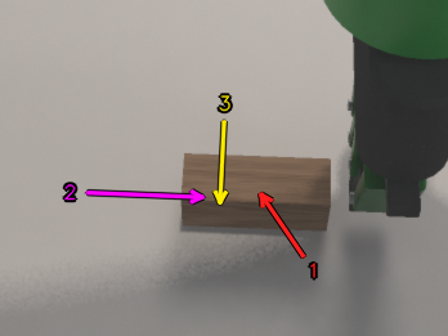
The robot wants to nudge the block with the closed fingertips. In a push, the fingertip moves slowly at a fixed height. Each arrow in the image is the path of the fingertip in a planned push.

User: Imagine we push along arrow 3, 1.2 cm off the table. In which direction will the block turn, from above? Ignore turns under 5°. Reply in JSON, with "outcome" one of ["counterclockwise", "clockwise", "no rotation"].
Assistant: {"outcome": "counterclockwise"}
